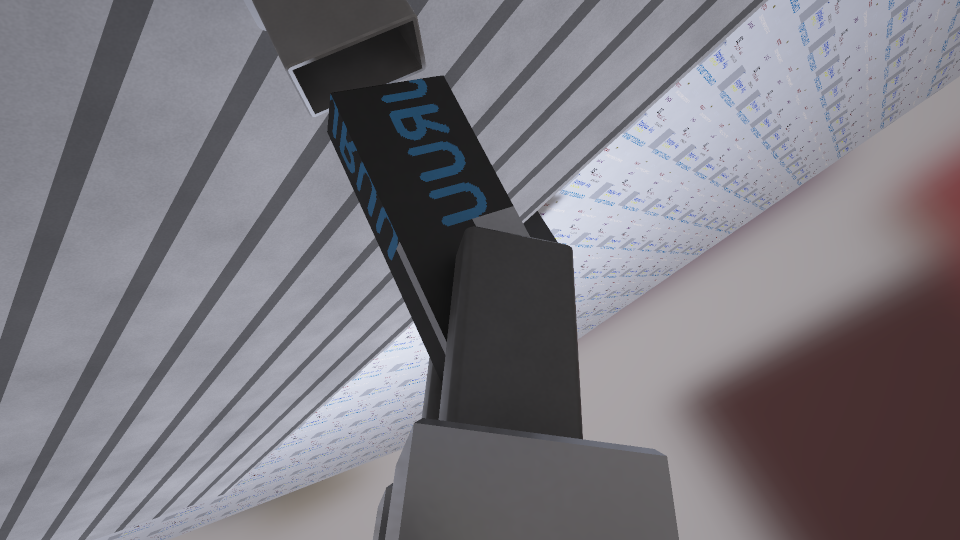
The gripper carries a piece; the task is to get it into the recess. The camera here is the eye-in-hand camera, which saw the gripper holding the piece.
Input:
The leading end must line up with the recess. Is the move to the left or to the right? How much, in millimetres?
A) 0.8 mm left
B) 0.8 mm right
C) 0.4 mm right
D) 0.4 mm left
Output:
A
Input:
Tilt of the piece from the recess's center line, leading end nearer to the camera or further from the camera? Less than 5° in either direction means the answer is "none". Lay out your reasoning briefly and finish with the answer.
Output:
If it were straight, the piece would be seen about 49° from end-on
It's seen about 56° from end-on
Its rear end leans 56 - 49 = 7° further from the camera, so its leading end points nearer to the camera
=> nearer
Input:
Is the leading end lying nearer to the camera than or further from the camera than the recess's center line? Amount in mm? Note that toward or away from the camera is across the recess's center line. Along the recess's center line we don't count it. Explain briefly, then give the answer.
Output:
Leading end at [384, 101], recess at [362, 69]
Gap along the axis ≈ 6.5 mm
Pushed straight in, it lands at [373, 81]
Its miss has a component of 15.9 px further from the camera
Scale that way ≈ 3.39 px/mm
Offset = 15.9 / 3.39 = 4.7 mm
=> further, 4.7 mm
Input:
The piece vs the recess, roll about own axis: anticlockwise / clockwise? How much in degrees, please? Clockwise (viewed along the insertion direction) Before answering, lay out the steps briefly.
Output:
Across its leading end, its midline runs from [330, 110] to [432, 92]
Matched to the recess, that would run from [332, 121] to [434, 80]
So it's rolled about 19° clockwise
=> clockwise, 19°
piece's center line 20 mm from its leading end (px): [420, 174]
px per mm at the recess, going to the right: 4.5
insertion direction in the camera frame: [-0.46, -0.82, 0.35]
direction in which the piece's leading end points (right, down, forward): [-0.44, -0.87, 0.23]
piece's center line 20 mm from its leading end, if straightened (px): [421, 166]
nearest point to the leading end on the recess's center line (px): [373, 89]
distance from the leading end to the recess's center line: 4.8 mm
